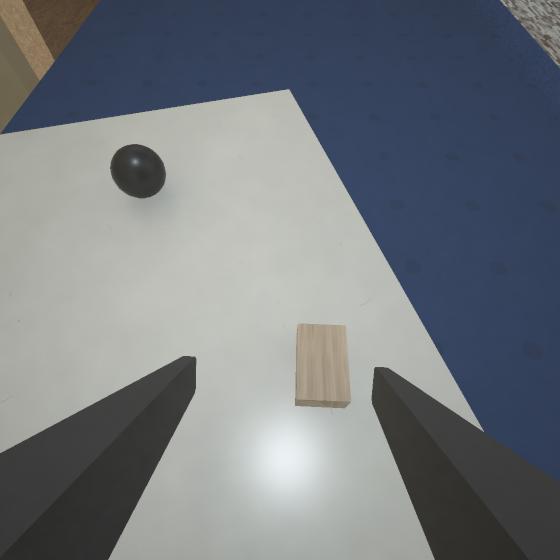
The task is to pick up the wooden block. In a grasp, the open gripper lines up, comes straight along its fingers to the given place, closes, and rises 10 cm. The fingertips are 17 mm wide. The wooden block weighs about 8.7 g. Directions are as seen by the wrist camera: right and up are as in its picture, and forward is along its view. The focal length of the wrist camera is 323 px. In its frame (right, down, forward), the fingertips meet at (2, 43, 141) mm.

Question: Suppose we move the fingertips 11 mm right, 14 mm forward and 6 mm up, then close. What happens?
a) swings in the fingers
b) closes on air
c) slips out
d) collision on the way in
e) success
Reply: e

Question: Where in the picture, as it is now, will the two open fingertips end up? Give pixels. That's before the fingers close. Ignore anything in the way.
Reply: (226, 353) and (387, 362)

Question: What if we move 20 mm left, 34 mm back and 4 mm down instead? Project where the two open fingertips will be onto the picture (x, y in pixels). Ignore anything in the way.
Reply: (109, 413) and (341, 427)

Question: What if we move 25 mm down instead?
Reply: (196, 430) and (372, 441)

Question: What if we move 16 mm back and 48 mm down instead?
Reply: (185, 508) and (384, 522)

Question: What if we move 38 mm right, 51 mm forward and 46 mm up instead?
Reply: (282, 271) and (412, 278)

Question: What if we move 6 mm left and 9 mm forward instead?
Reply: (187, 367) and (353, 377)
